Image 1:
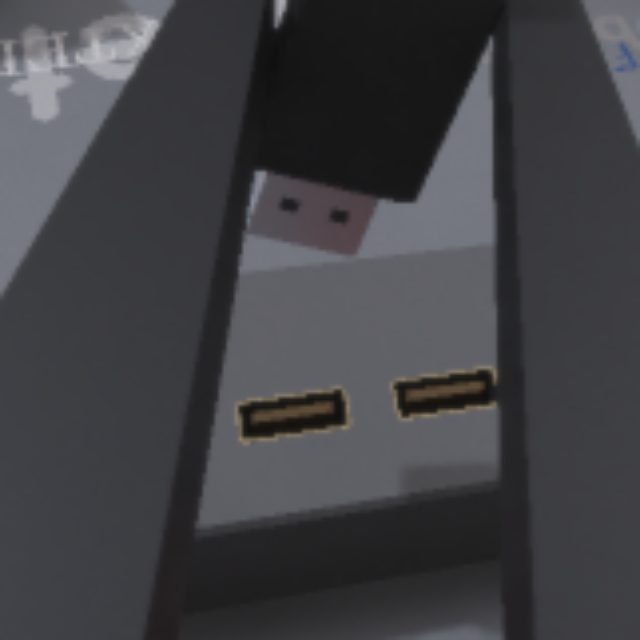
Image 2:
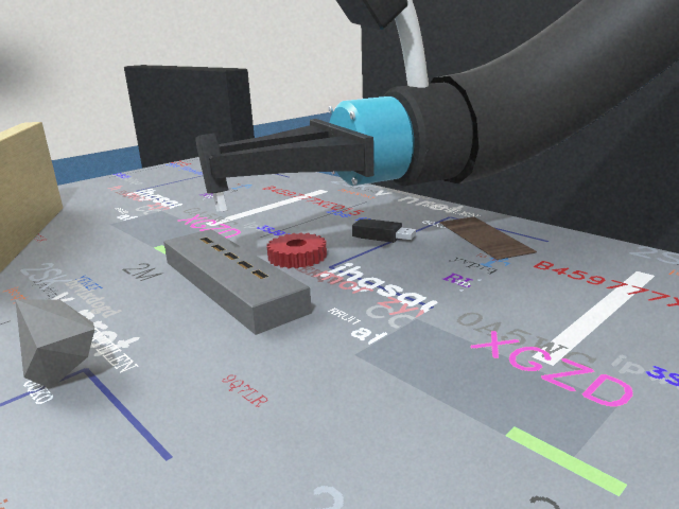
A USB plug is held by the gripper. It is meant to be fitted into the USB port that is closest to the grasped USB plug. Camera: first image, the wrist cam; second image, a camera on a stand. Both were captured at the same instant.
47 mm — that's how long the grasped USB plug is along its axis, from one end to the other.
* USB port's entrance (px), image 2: [231, 256]
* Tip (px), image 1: [301, 231]
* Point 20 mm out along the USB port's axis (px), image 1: [295, 309]
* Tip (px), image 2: [222, 211]
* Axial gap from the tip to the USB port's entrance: 30.5 mm
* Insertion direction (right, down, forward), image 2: [0.04, 0.92, 0.38]
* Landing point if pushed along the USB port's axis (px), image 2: [227, 256]
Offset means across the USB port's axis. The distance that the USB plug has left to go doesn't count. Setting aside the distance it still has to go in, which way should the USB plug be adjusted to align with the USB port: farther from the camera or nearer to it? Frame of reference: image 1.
Nearer
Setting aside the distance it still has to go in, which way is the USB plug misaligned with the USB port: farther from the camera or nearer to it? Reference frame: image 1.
Farther
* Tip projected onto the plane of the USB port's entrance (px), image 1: [298, 400]
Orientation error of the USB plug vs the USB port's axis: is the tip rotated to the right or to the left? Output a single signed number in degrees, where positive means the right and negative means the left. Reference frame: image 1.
-14
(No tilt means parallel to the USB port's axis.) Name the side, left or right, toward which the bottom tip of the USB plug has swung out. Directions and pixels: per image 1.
left
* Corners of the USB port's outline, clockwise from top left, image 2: [223, 254], [230, 252], [239, 257], [231, 259]
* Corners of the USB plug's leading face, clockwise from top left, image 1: [249, 203], [357, 228], [354, 259], [243, 234]
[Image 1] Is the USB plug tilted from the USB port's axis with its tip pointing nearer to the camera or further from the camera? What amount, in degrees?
Nearer, 1°
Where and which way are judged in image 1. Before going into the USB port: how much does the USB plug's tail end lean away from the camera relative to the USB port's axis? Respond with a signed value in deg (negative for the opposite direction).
1
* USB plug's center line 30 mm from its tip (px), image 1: [385, 19]
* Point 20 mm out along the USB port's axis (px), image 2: [227, 226]
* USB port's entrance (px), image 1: [293, 414]
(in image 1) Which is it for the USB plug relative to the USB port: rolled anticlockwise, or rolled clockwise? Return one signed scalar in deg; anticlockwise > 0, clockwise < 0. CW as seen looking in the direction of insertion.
-12
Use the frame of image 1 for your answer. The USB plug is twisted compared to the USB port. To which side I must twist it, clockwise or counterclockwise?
Counterclockwise
